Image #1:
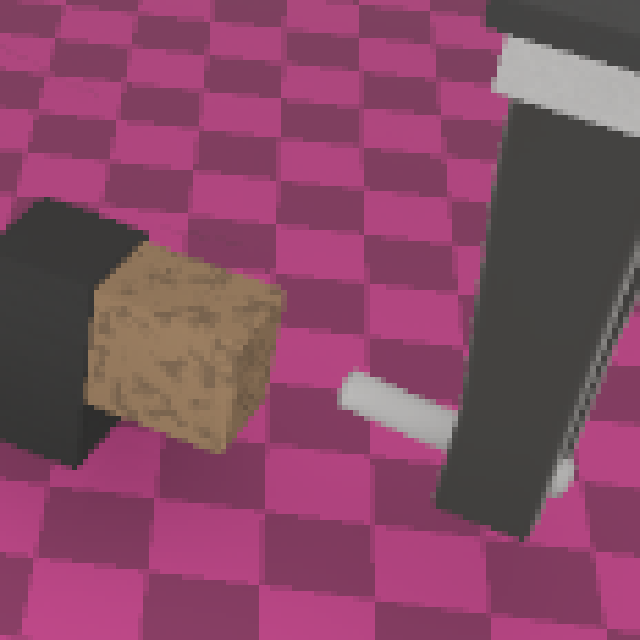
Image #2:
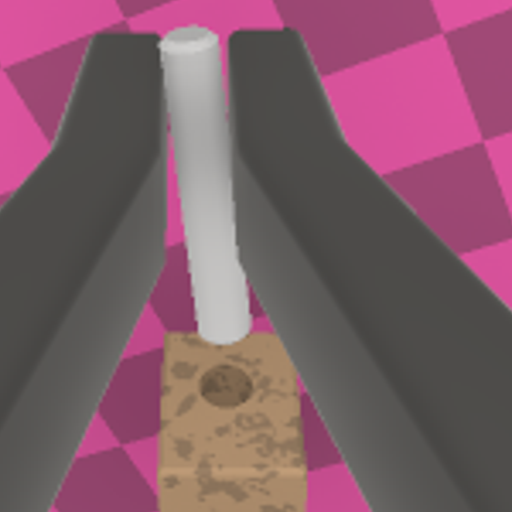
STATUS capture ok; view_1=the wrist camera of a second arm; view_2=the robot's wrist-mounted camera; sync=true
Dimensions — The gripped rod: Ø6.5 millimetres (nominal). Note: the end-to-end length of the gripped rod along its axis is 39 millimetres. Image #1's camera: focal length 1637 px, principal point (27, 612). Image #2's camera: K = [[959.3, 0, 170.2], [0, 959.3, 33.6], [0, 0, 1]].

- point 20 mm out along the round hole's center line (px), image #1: (363, 420)
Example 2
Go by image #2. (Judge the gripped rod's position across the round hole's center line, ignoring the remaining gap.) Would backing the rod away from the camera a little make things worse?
No
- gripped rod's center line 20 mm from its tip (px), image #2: (207, 190)
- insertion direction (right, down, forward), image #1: [-0.86, -0.39, 0.32]
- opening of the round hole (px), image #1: (254, 380)
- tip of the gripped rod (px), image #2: (225, 332)
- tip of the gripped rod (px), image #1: (343, 386)
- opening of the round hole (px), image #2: (225, 386)
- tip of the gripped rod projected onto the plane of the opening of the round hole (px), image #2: (226, 417)
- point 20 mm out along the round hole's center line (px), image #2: (224, 273)
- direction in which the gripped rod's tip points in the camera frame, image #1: [-0.89, -0.42, 0.17]
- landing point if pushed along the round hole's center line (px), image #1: (259, 355)
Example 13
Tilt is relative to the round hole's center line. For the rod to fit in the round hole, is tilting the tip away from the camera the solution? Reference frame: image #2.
Yes
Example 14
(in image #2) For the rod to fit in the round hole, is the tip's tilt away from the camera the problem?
No
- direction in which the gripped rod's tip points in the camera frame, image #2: [0.12, 0.93, 0.35]
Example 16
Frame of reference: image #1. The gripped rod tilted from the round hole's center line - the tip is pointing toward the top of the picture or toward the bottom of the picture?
up
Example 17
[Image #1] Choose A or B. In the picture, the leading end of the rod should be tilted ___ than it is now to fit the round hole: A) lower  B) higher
A
